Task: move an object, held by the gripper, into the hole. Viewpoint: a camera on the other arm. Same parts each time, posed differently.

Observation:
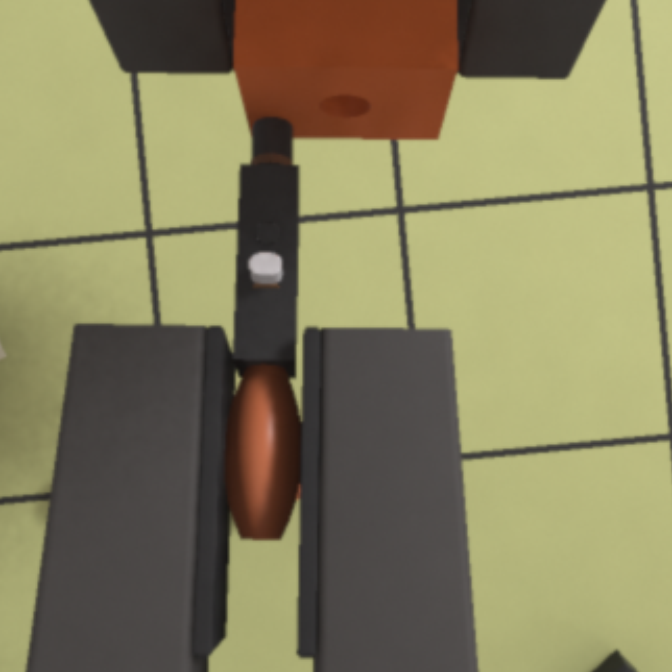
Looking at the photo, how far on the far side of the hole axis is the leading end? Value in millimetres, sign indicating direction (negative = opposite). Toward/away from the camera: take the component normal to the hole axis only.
4
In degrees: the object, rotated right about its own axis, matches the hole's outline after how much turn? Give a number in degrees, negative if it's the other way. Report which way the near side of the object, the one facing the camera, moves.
-2
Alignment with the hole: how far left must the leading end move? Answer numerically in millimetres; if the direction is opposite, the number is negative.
-6
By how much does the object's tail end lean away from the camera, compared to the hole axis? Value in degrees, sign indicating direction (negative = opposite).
-3
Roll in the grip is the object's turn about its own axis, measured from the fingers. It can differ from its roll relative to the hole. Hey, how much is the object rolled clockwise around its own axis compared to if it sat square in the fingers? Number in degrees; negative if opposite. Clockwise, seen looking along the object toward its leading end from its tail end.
0

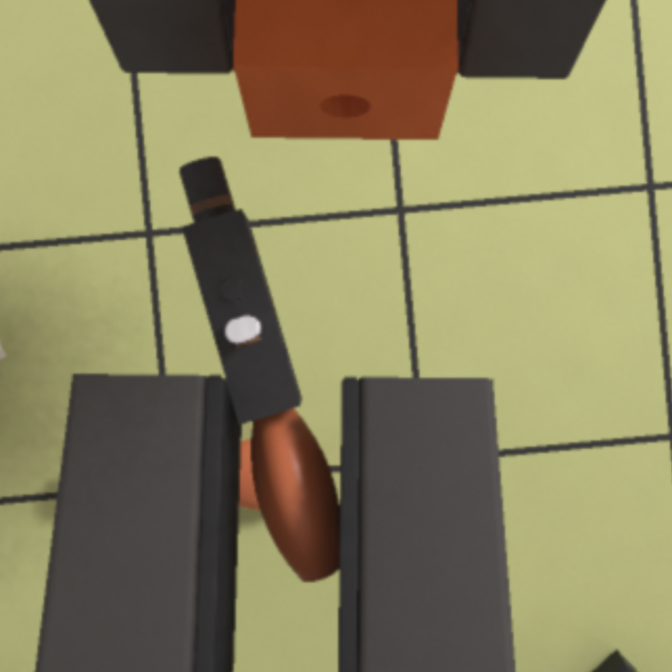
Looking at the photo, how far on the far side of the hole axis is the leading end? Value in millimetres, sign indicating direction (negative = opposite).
1
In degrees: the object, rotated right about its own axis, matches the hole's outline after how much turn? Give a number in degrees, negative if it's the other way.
0
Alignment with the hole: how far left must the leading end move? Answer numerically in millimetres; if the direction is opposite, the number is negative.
-11
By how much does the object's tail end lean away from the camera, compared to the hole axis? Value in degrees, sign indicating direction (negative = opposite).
7
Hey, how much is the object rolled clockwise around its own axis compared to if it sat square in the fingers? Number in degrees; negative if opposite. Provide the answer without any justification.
1

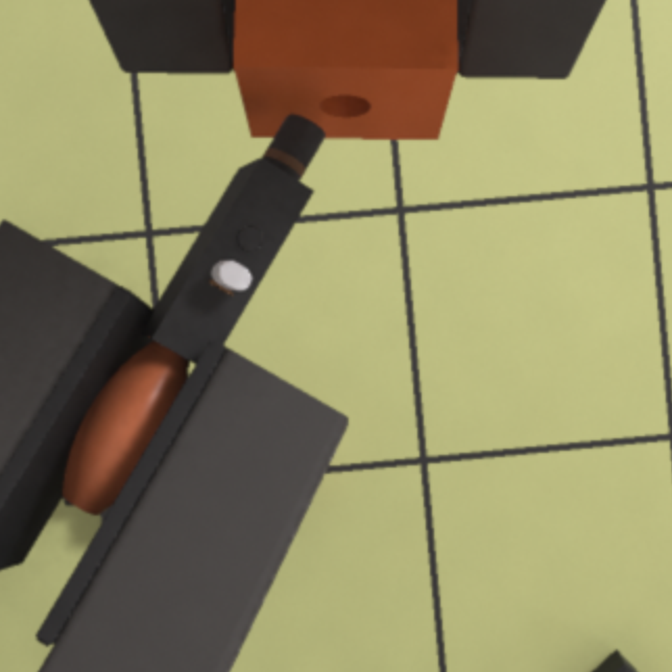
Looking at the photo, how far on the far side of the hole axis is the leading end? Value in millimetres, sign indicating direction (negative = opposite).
-1
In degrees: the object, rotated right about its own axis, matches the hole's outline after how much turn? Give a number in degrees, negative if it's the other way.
-18
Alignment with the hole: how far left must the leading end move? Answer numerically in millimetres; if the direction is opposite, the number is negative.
-3
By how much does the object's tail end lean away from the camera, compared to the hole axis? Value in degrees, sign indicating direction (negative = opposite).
2
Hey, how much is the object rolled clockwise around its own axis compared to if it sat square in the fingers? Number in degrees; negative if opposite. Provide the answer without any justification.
18

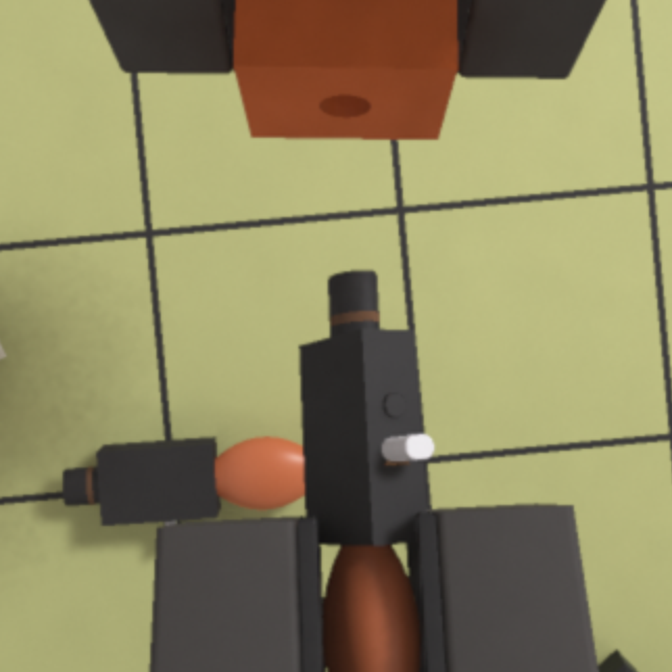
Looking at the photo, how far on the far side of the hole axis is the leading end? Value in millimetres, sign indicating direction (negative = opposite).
1
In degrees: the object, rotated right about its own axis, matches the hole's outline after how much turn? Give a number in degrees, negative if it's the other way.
-30
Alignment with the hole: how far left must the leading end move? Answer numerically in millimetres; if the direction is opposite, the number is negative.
1
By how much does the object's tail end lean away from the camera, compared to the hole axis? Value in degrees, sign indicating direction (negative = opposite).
0
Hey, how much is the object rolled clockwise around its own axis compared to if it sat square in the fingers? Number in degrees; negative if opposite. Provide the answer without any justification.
30

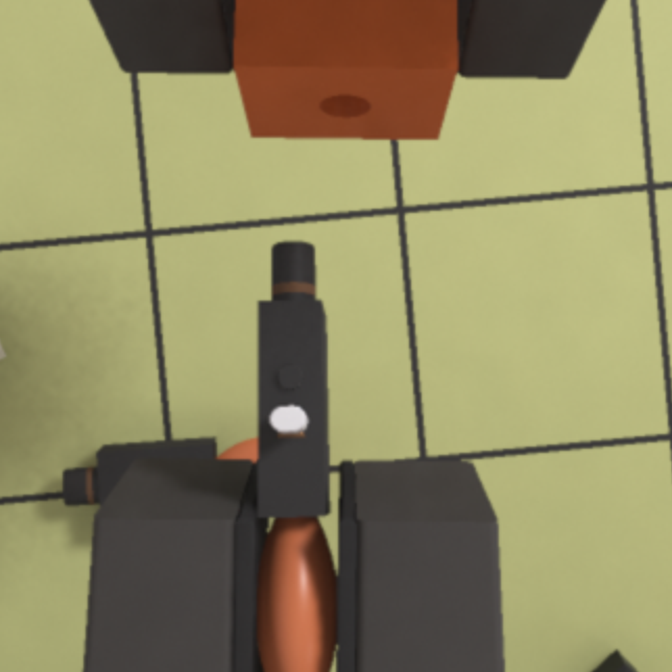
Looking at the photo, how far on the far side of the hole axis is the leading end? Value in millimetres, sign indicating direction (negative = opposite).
0
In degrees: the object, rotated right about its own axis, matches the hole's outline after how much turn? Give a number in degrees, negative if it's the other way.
2
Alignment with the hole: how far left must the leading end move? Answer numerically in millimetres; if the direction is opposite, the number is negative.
-4
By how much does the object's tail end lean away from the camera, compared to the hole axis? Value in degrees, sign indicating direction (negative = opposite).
0
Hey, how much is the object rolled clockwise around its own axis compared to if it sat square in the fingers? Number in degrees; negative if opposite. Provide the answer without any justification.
-2

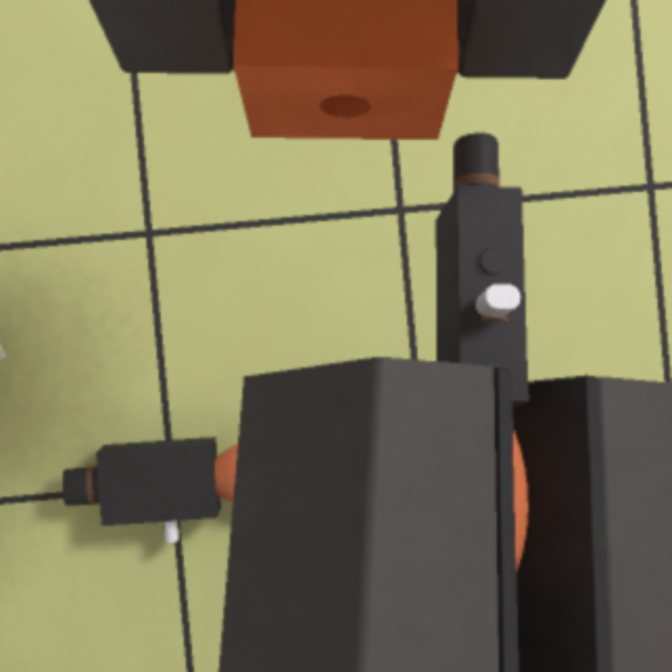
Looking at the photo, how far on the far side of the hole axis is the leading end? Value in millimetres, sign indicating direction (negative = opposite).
-2
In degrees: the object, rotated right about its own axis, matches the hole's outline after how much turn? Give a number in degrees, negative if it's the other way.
-5
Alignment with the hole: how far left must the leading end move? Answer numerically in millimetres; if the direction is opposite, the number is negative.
10
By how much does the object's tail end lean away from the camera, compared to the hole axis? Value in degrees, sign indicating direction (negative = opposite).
-2
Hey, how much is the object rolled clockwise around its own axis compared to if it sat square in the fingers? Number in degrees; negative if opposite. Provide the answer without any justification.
-29
